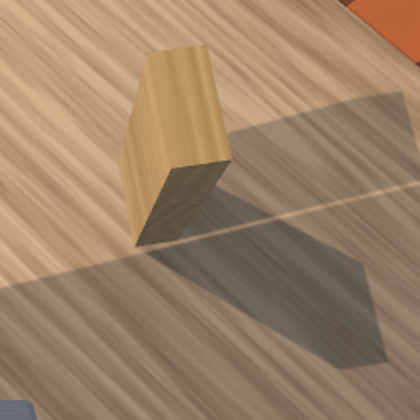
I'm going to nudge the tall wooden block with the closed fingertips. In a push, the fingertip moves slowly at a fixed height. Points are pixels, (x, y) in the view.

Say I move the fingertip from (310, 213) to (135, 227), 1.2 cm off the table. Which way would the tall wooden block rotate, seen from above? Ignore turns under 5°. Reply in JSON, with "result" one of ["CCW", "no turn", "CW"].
{"result": "CW"}
